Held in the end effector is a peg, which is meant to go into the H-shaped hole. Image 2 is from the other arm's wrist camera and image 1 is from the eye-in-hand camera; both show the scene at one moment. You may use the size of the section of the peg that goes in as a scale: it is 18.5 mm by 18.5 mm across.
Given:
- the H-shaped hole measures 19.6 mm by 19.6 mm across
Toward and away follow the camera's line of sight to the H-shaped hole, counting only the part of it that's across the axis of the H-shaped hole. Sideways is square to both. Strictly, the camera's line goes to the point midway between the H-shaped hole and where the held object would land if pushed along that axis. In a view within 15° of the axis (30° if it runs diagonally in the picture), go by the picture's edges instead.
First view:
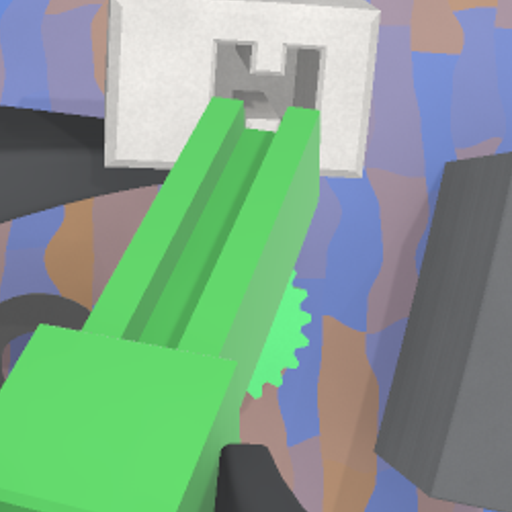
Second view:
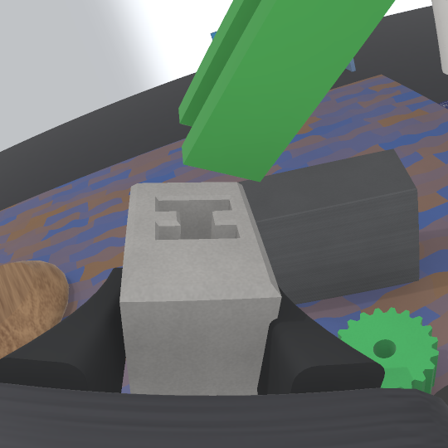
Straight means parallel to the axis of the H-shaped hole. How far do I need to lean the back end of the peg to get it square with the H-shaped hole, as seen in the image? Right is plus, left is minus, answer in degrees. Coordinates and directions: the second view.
-22°

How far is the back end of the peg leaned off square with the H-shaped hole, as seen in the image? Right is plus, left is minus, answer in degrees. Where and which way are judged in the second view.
22°

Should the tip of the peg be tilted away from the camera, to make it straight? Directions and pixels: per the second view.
No

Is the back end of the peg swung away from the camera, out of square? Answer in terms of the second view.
No

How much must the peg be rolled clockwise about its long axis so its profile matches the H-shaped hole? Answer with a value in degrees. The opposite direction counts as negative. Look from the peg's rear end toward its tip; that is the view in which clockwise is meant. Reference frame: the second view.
5

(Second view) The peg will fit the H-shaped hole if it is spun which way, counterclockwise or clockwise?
clockwise

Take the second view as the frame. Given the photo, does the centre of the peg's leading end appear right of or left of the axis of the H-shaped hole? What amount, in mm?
Right, 4.2 mm

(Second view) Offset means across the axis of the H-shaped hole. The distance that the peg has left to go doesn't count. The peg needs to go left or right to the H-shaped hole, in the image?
Left
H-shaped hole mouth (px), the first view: [265, 98]
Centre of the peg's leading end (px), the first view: [267, 147]
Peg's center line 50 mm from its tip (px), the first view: [175, 346]
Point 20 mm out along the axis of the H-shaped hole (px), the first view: [282, 125]
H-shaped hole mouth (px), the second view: [197, 215]
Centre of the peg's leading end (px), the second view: [217, 145]
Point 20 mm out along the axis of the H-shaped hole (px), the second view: [199, 142]
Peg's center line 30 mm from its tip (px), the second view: [281, 41]
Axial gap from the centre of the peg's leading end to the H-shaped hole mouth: 20.1 mm
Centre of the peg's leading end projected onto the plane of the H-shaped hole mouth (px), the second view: [213, 219]
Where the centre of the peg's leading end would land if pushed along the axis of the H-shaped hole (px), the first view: [252, 117]

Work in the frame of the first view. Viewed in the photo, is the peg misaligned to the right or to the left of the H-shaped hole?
Left

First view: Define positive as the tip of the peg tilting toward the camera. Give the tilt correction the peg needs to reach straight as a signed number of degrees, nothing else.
-6
